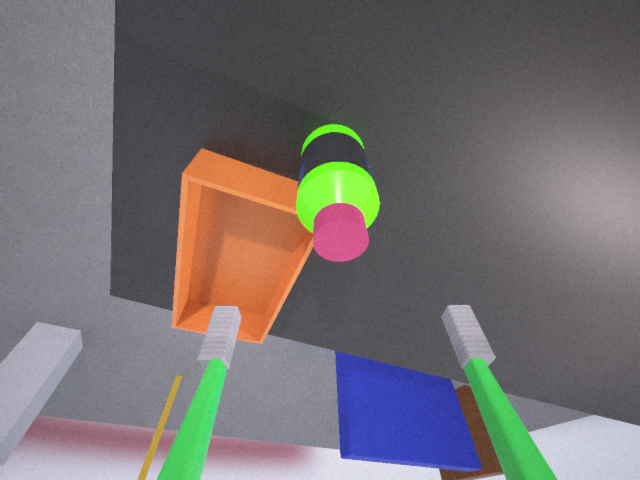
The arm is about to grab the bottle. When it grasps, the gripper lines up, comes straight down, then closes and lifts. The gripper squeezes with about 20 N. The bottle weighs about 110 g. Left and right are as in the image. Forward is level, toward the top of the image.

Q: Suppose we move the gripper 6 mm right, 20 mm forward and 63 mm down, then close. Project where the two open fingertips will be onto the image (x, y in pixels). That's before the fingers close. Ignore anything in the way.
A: (268, 188) and (425, 188)

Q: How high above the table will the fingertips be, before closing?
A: 72 mm

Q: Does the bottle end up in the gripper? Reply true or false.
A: false

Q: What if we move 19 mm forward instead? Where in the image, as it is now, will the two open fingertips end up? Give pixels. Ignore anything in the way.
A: (229, 282) and (459, 282)

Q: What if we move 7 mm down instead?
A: (243, 297) and (437, 296)

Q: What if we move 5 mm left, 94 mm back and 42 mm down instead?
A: (269, 333) and (379, 333)

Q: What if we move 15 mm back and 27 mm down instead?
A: (256, 282) and (417, 282)

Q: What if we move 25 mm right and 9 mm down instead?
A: (301, 293) and (493, 293)

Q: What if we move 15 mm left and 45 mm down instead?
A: (229, 238) and (386, 238)

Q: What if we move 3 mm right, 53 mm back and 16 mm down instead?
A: (268, 340) and (412, 339)

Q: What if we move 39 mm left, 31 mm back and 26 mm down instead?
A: (190, 304) and (340, 303)
